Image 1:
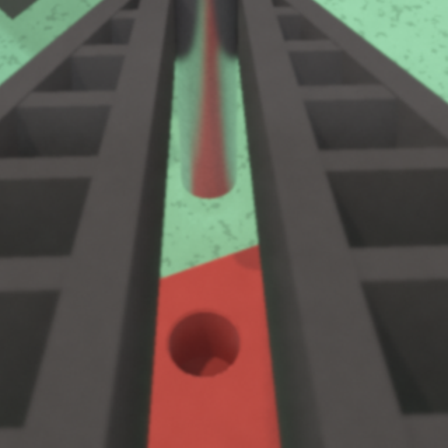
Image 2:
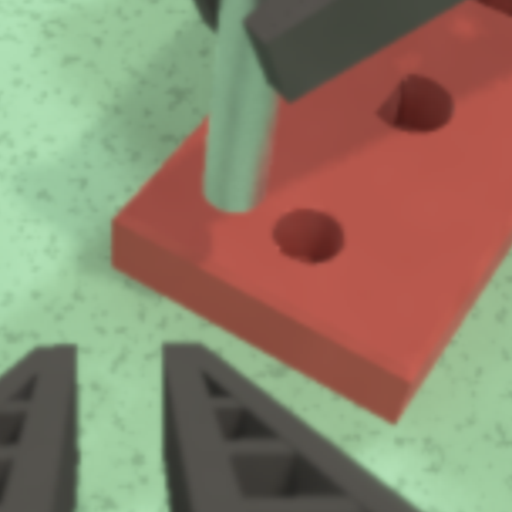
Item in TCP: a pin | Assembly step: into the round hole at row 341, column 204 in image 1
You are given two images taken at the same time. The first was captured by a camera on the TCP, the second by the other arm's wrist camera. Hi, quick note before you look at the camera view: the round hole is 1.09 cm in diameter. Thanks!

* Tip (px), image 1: [209, 177]
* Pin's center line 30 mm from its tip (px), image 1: [206, 25]
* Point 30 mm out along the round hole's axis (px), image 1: [200, 208]
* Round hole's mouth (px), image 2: [309, 234]
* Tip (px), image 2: [234, 188]
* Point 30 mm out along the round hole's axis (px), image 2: [338, 91]
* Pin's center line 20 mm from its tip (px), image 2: [248, 81]
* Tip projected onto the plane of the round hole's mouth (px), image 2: [223, 273]
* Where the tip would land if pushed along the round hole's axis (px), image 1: [210, 257]

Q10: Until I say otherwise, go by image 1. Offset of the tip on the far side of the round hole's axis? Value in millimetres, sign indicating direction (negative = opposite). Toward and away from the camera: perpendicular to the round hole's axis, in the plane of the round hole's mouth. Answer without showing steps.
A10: +15.4

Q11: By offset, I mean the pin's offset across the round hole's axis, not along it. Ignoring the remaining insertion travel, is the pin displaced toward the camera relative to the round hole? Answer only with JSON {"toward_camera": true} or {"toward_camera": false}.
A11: {"toward_camera": false}

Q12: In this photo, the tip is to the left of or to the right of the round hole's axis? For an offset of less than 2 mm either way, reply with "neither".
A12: neither

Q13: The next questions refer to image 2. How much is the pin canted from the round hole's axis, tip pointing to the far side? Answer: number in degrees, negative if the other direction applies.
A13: 0.0

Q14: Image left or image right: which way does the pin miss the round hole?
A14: Image left
